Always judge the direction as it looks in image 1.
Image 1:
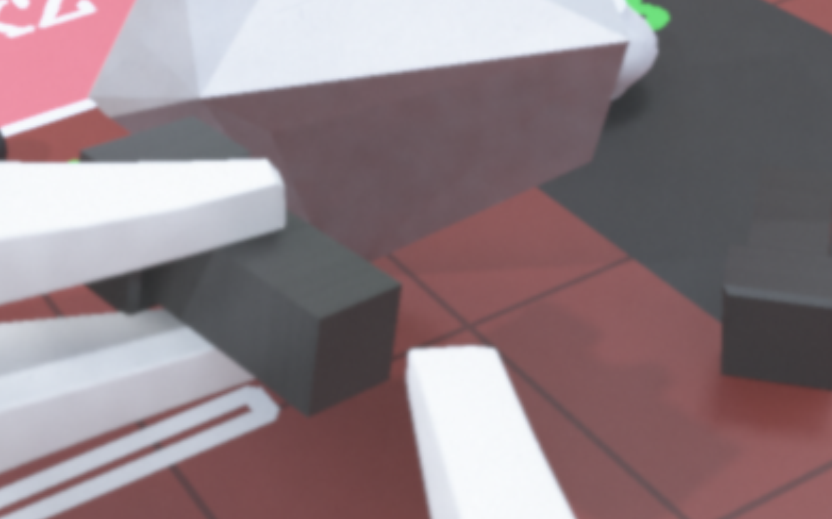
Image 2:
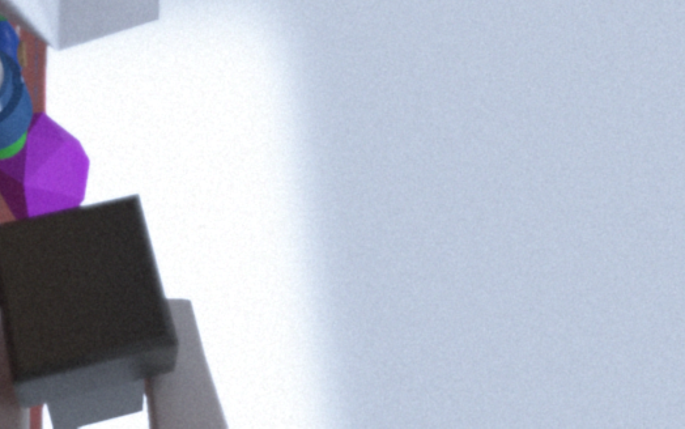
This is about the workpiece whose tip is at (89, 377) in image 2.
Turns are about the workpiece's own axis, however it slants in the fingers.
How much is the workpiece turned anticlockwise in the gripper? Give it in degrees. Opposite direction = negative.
-10

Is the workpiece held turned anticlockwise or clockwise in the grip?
Clockwise

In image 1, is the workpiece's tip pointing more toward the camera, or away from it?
Toward
